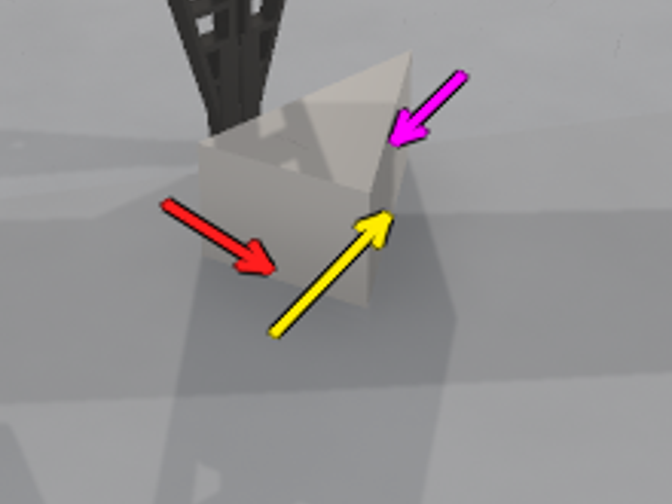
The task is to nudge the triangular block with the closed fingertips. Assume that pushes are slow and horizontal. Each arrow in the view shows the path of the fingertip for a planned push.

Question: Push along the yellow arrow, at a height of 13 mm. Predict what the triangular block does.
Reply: It slides, and turns counterclockwise by about 50° (seen from above).
